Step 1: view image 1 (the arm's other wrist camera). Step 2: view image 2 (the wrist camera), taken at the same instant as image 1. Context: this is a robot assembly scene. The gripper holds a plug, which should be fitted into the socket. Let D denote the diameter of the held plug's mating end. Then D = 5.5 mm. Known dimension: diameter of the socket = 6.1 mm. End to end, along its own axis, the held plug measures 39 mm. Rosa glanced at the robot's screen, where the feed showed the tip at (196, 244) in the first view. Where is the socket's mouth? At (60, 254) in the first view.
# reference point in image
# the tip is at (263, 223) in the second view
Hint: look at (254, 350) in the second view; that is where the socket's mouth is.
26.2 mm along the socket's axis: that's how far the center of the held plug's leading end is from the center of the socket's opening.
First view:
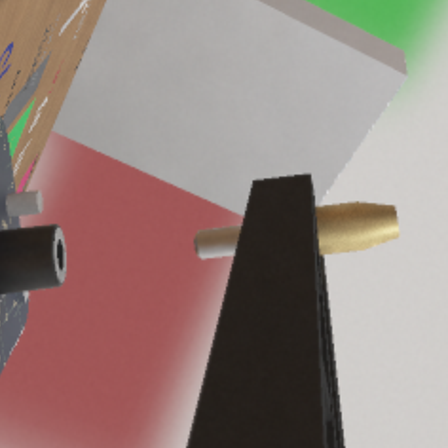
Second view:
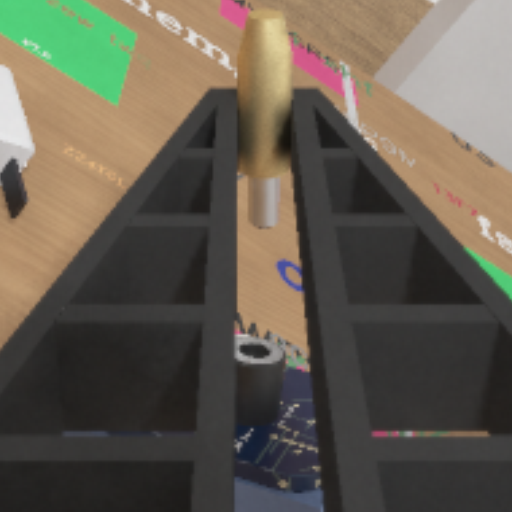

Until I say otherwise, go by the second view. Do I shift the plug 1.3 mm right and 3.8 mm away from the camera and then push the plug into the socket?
Not yet. Tilt the plug's back end 6° right and 8° away from the camera, pivoting on its tip. Then make that move, and slide it straight in.
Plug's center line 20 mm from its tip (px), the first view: (299, 232)
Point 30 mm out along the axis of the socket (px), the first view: (215, 236)
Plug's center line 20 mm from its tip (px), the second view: (264, 119)
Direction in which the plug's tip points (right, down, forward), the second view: [0.00, 0.94, 0.35]
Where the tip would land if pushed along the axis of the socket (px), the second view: (246, 359)
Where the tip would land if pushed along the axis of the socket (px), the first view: (56, 262)
